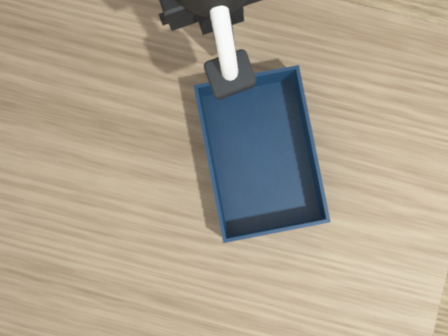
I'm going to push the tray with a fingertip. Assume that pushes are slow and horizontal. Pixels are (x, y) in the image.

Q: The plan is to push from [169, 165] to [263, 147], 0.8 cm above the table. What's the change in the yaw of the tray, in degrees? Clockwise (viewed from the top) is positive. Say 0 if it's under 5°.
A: 10
